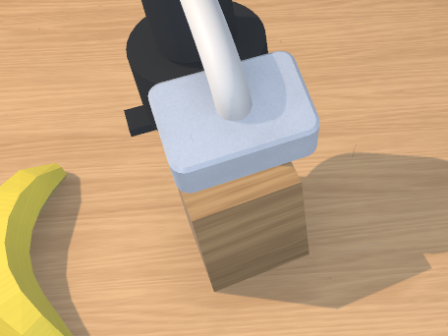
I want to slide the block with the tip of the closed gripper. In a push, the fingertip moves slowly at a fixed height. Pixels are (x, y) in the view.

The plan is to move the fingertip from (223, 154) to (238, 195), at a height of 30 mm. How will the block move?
It slides along with almost no turn.

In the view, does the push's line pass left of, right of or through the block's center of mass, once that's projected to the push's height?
Through it

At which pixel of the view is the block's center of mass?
(240, 204)

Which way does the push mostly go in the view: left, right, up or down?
down
